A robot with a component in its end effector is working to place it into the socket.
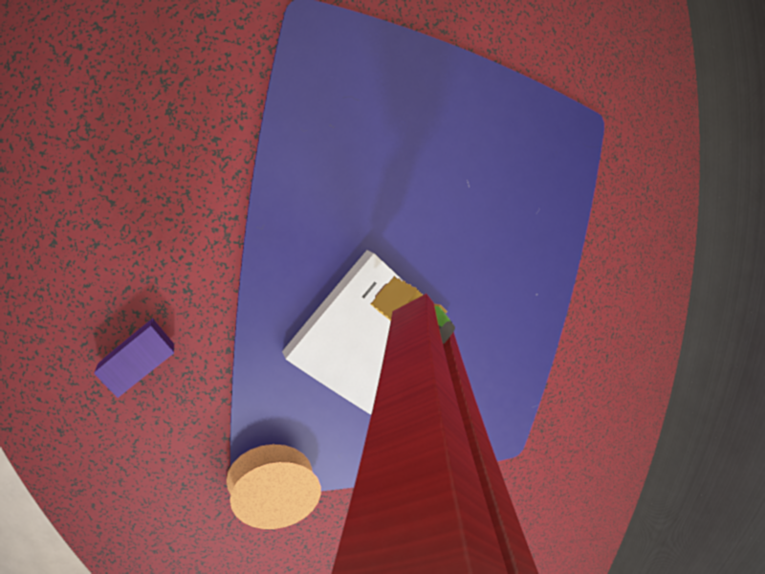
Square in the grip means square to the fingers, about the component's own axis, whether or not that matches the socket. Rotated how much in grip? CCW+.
+6°

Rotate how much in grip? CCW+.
-6°

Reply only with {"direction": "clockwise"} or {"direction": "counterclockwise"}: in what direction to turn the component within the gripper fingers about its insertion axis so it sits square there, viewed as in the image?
{"direction": "clockwise"}

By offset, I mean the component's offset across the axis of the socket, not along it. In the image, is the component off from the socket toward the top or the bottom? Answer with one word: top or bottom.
top

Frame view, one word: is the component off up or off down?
up

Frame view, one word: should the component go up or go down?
down

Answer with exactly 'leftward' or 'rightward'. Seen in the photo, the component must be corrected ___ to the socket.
leftward

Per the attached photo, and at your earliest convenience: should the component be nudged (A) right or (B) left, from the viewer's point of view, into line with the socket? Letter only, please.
B

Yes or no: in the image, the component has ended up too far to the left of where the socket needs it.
No
